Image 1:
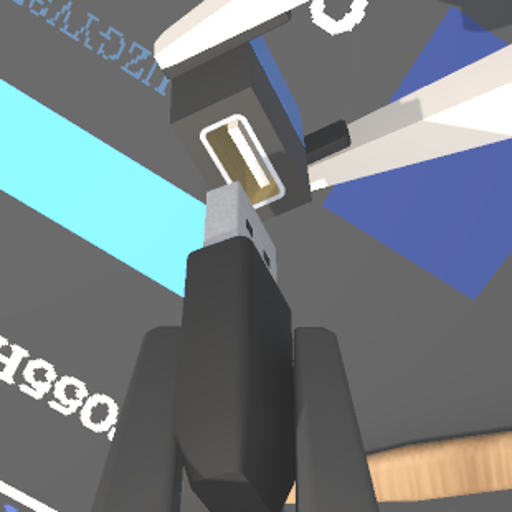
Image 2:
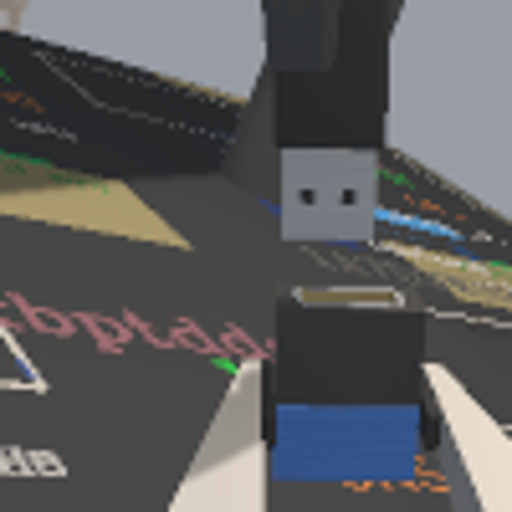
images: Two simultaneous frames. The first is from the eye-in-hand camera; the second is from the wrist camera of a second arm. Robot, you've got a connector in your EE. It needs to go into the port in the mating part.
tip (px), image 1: [242, 221]
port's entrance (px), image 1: [243, 164]
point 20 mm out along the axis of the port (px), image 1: [249, 260]
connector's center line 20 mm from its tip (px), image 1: [239, 330]
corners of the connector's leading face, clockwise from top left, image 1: [206, 191], [238, 179], [276, 249], [245, 259]
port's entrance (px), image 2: [349, 297]
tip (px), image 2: [326, 237]
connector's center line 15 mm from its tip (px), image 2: [329, 122]
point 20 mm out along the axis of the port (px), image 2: [355, 145]
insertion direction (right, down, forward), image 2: [-0.01, 0.96, 0.28]
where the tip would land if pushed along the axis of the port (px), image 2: [324, 292]
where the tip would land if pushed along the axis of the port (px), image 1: [240, 187]
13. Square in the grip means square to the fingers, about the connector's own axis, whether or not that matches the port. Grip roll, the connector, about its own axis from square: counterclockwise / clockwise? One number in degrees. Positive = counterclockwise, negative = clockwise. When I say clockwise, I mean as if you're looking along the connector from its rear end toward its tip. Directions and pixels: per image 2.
24
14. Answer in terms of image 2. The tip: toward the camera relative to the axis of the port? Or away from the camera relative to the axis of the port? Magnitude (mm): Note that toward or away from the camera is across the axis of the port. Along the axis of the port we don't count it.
1.7 mm away
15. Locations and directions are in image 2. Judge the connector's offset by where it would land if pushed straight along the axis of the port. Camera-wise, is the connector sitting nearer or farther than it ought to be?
farther
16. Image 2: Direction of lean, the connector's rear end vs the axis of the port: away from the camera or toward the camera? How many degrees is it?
3° away
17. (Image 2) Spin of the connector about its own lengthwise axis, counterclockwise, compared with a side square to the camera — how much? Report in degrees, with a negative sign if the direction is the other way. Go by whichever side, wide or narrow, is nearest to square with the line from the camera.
2
